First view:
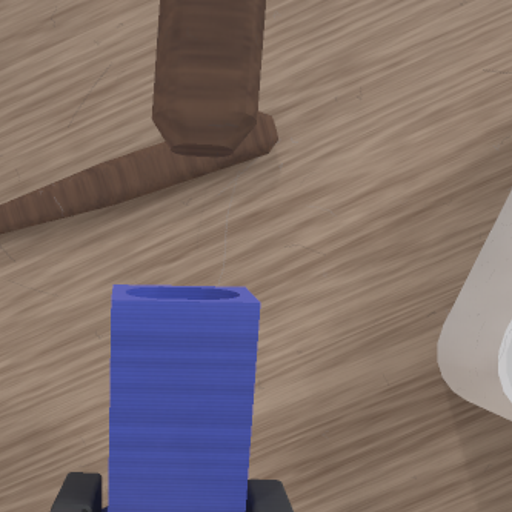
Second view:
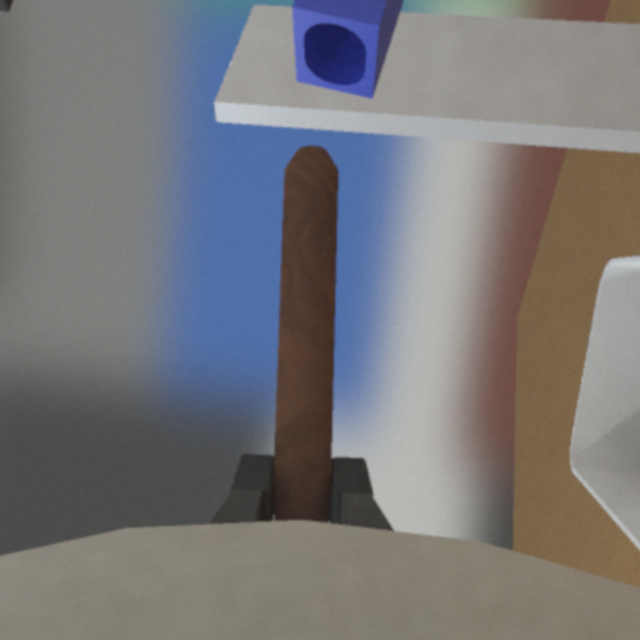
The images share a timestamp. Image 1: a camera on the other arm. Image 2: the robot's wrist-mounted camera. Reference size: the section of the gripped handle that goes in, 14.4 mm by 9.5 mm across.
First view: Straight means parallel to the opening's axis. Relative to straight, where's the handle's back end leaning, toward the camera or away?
It's leaning away from the camera.

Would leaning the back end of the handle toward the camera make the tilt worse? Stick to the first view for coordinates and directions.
No

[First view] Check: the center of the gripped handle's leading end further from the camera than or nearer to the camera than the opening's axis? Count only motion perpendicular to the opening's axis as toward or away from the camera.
Further

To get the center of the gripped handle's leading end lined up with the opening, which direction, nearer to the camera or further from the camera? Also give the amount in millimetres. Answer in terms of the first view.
Nearer, 1.6 mm

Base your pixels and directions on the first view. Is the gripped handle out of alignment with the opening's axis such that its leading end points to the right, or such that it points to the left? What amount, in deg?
Left, 2°

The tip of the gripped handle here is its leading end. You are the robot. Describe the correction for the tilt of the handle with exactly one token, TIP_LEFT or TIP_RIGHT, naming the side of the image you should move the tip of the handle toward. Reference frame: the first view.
TIP_RIGHT

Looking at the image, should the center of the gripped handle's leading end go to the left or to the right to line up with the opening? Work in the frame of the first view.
Left

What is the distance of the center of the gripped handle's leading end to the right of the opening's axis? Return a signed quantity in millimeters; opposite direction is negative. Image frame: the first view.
1.8
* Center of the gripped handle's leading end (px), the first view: x=201, y=150
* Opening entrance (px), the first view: x=182, y=293
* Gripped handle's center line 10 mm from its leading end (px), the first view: x=207, y=76
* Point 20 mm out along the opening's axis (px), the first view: x=188, y=144
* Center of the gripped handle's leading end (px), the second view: x=311, y=157
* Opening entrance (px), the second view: x=334, y=55
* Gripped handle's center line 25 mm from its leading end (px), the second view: x=307, y=292
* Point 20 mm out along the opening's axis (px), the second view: x=302, y=153
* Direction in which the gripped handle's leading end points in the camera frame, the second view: [0.04, -0.99, 0.16]
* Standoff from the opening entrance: 19.3 mm
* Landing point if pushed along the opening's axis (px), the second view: x=342, y=64
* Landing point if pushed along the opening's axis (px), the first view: x=195, y=291

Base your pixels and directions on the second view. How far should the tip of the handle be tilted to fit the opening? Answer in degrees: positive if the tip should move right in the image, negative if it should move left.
+15°

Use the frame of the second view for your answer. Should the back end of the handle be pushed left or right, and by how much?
Left, 15°
